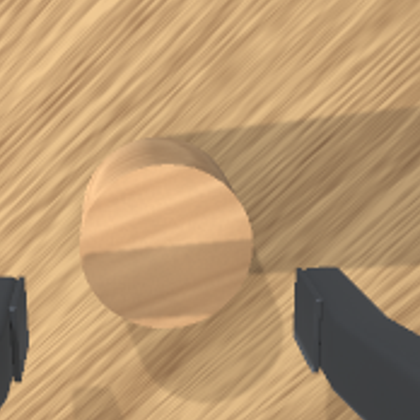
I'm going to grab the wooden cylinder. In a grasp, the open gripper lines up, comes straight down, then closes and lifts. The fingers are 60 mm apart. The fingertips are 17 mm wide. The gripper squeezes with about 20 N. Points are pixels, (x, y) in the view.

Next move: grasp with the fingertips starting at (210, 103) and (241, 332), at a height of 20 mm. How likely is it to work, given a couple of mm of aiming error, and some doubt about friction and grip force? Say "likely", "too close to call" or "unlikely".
too close to call
